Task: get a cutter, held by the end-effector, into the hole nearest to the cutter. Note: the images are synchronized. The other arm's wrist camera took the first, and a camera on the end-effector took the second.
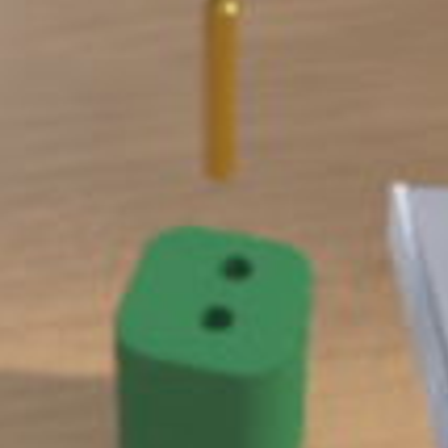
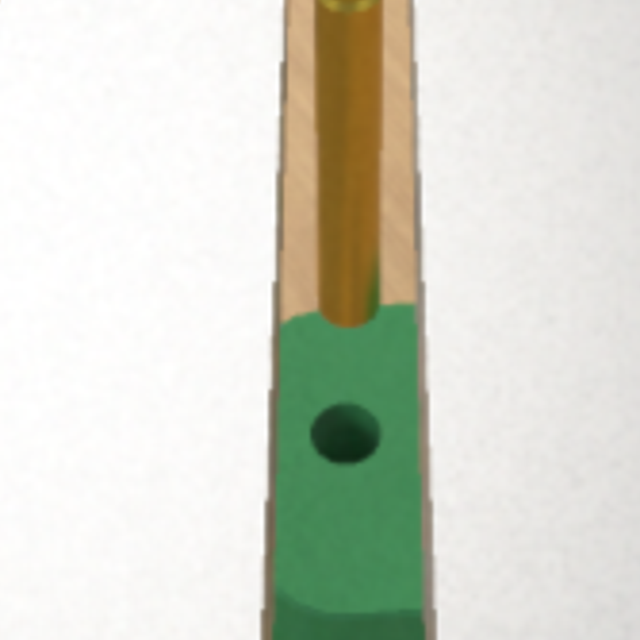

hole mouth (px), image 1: (235, 268)
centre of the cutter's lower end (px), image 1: (218, 174)
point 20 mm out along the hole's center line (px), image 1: (237, 169)
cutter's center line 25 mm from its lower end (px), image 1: (219, 37)
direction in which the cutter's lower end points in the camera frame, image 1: [0.04, 0.75, 0.66]
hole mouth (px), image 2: (345, 433)
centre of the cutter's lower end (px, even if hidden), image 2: (348, 305)
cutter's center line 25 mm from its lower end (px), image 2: (348, 53)
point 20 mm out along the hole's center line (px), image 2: (345, 259)
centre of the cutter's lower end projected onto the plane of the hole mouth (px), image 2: (348, 465)
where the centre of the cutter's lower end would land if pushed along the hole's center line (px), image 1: (217, 264)
